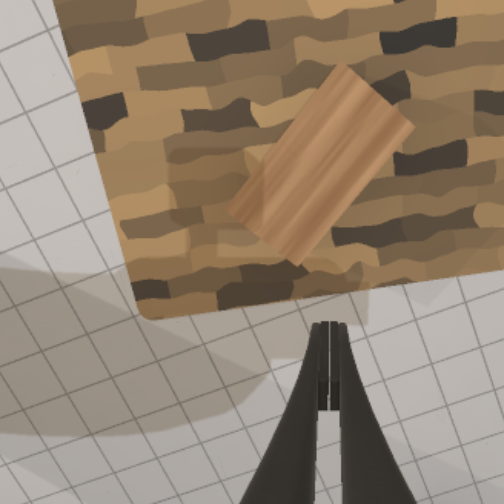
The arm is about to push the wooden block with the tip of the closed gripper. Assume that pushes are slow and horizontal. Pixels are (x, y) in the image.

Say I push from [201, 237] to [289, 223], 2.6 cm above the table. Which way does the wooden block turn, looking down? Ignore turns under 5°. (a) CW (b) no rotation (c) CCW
c

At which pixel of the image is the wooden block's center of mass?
[318, 165]

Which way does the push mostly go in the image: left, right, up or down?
right
